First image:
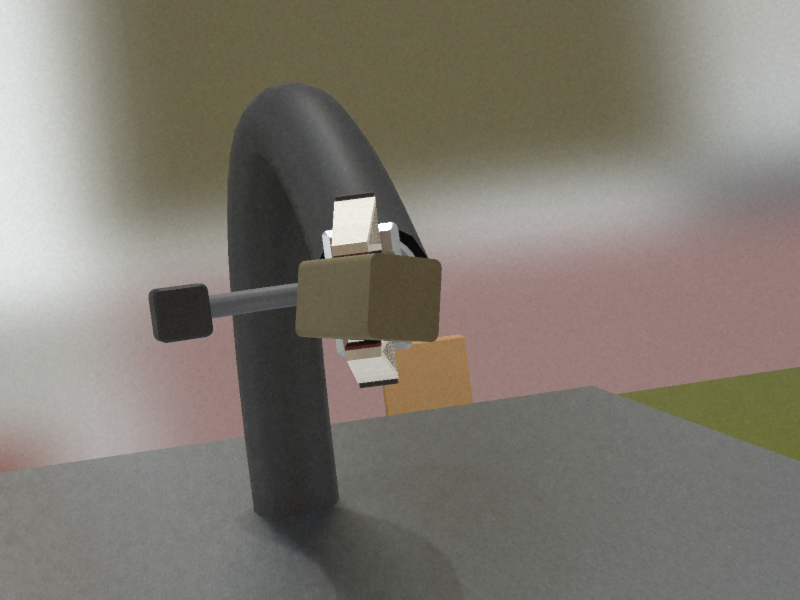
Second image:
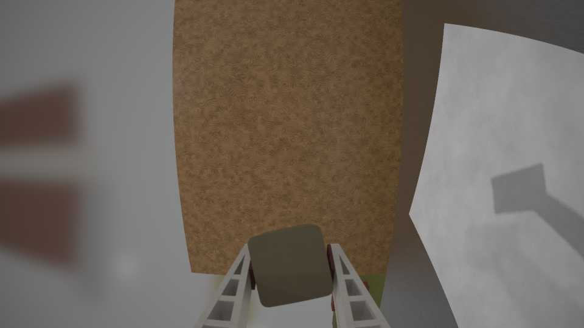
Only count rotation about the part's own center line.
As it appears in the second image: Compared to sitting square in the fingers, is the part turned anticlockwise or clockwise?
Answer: Anticlockwise

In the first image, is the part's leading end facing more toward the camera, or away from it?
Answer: Toward

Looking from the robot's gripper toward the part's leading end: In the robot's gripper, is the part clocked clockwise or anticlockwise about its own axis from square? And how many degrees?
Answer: Anticlockwise, 11.8°

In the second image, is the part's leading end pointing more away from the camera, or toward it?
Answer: Away
